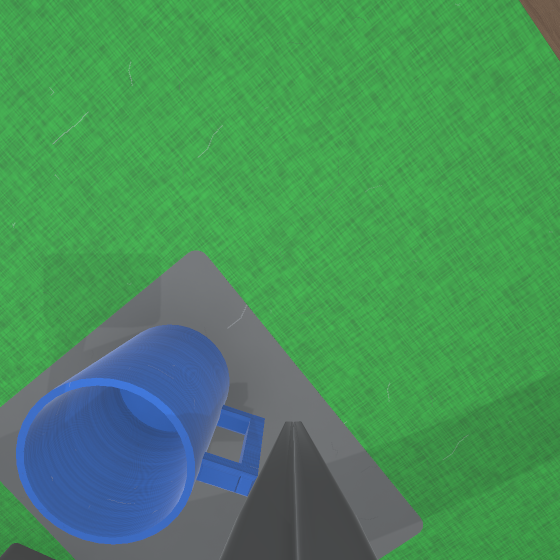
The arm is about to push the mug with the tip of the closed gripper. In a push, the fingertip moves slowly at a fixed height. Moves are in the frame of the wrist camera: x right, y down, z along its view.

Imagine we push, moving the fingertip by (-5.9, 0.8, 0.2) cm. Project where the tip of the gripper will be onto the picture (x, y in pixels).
(167, 446)

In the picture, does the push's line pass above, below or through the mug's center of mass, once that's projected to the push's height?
Through it

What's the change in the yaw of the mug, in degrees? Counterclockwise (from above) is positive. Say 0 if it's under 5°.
0

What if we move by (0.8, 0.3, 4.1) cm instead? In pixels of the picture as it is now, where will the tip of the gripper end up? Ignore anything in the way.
(304, 403)

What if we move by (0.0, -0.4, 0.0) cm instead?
(293, 421)
